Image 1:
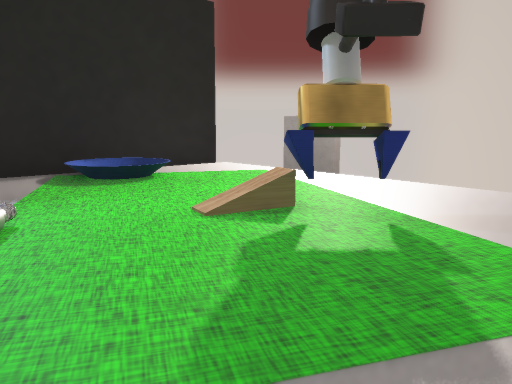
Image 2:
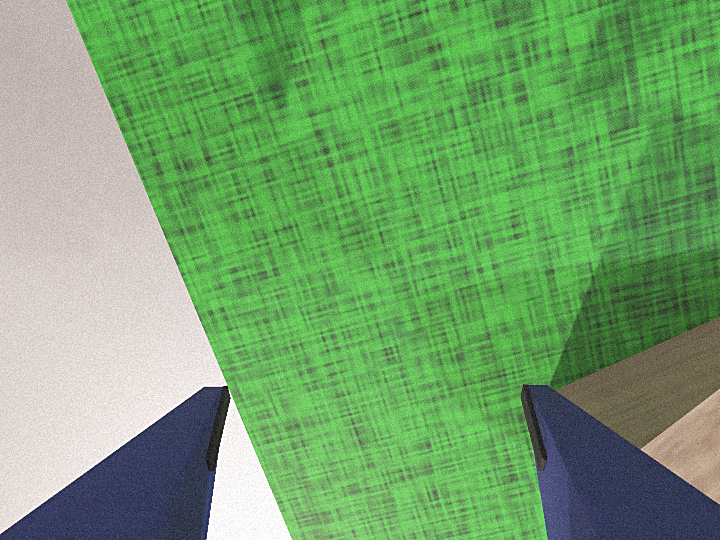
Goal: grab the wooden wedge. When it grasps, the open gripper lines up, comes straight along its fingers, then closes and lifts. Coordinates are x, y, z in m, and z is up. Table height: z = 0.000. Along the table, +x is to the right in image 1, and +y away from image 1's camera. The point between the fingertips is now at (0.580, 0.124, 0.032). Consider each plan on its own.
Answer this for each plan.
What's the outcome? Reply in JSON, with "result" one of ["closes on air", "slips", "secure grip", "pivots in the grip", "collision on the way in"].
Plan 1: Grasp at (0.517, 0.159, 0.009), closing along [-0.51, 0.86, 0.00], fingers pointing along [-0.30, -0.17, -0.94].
{"result": "secure grip"}
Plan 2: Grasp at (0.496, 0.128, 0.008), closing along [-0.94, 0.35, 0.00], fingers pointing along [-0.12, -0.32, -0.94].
{"result": "collision on the way in"}
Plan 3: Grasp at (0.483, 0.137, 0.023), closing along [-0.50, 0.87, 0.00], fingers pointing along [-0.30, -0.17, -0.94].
{"result": "secure grip"}
